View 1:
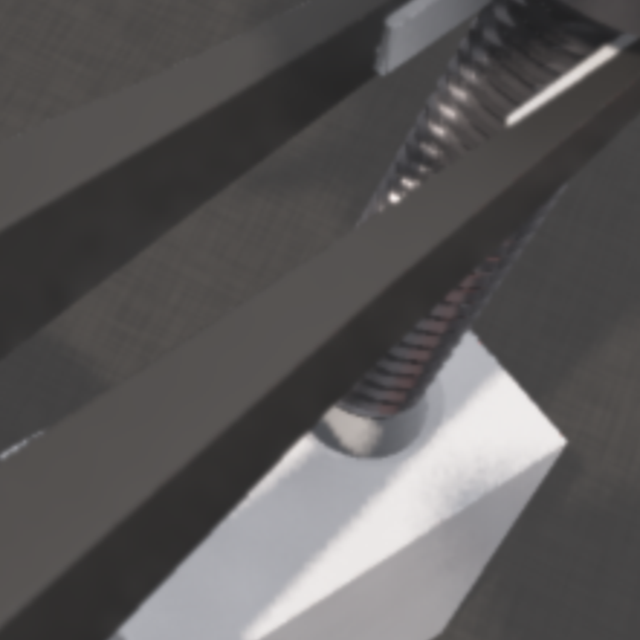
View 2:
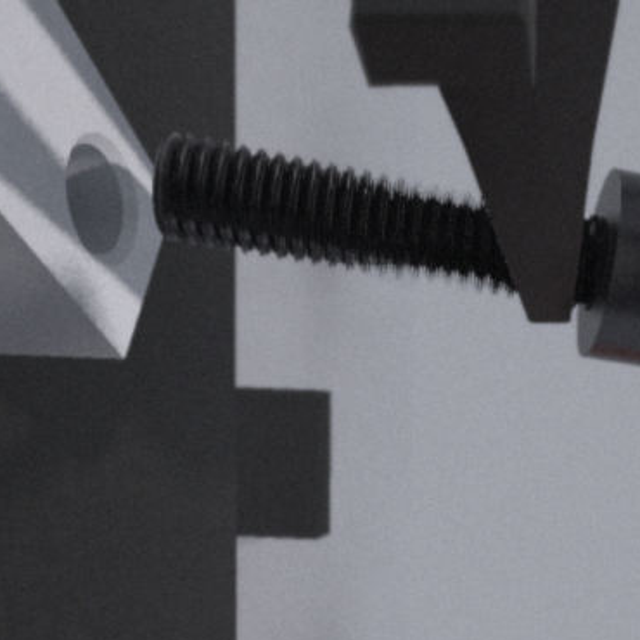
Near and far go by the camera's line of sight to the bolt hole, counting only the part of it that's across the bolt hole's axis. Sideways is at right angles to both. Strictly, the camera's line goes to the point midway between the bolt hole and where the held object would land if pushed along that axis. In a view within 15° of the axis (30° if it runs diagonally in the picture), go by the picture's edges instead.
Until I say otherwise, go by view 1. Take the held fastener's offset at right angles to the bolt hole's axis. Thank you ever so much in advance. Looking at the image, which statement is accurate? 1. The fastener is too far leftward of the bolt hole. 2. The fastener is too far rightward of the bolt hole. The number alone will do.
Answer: 1
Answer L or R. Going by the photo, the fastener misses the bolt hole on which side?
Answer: L
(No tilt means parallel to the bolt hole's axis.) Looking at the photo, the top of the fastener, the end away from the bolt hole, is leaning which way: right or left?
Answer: right
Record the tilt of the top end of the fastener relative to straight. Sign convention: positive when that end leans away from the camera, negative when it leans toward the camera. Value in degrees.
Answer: 12°
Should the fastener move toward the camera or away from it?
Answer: away
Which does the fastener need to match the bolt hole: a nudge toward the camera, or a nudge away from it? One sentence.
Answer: It needs a nudge away from the camera.
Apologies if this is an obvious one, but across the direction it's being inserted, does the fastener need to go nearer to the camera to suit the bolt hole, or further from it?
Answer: further
